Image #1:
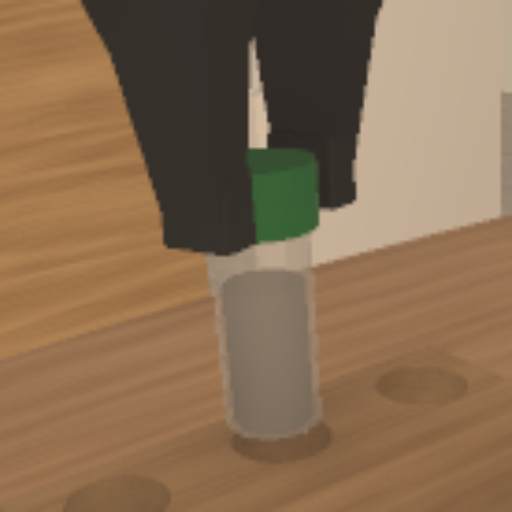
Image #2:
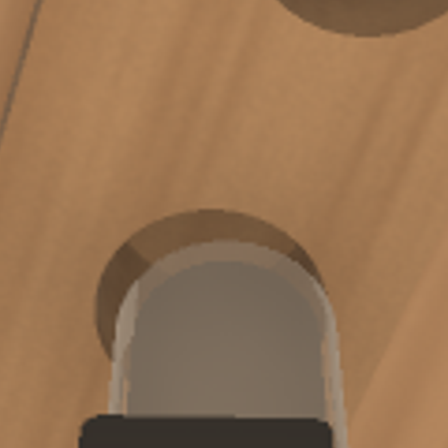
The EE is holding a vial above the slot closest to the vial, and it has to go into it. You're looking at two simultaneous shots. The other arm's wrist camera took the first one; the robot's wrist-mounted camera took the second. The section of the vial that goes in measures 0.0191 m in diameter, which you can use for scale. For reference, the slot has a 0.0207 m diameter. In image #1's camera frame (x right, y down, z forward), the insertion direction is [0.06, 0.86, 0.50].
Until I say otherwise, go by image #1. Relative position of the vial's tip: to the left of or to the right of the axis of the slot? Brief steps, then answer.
Tip at (274, 421), slot at (281, 438)
Gap along the axis ≈ 3.7 mm
Pushed straight in, it lands at (275, 437)
Its miss has a component of 6.2 px left
Scale that way ≈ 4.9 px/mm
Offset = 6.2 / 4.9 = 1.3 mm
So: Left
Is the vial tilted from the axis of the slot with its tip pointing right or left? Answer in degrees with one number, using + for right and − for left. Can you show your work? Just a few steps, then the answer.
Tip at (274, 421)
50 mm back along its center line: (255, 180)
If it were straight, that would be at (255, 180)
The difference has a component of 0.0 px left
At about 5.43 px/mm, that's 0.0 / 5.43 = 0.0 mm
Its tail end leans asin(0.0 / 50) = 0° that way
So: 0
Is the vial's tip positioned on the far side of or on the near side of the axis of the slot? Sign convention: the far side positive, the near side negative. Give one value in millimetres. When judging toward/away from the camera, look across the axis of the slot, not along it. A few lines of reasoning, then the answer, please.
Image #1: tip at (274, 421), slot at (281, 438)
Image #2: tip at (226, 333), slot at (211, 314)
Let g be the gap along the axis, d the offset away from image #1's camera, and s the offset to the right in image #1
s ≈ -1.3 mm
In image #1 it looks 3.5 mm out along the axis: 0.89 g + 0.46 d = 3.5
In image #2 it looks 1.3 mm across the axis (right is positive): 0.63 d - 0.78 s = 1.3
Solving: g = 3.7 mm, d = 0.5 mm
So: 0.5
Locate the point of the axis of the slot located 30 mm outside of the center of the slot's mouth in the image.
(271, 300)
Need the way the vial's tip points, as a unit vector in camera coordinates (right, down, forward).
[0.06, 0.86, 0.50]
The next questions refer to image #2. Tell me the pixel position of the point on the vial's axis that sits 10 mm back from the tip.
(226, 396)
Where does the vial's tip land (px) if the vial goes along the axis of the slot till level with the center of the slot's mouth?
(226, 311)
